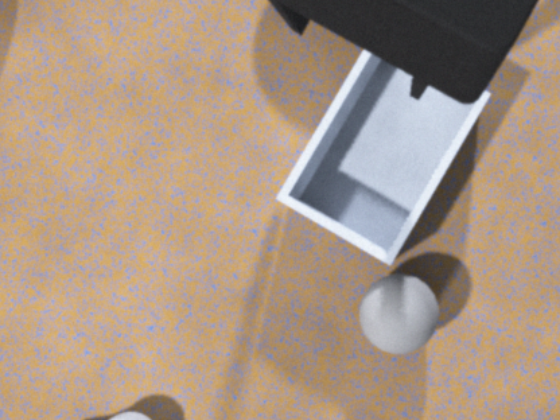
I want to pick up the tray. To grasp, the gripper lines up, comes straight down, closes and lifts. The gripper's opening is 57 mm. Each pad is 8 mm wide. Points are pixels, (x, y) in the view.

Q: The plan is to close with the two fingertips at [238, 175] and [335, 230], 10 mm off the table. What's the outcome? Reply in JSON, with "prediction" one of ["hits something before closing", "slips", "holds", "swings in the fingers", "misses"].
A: {"prediction": "hits something before closing"}
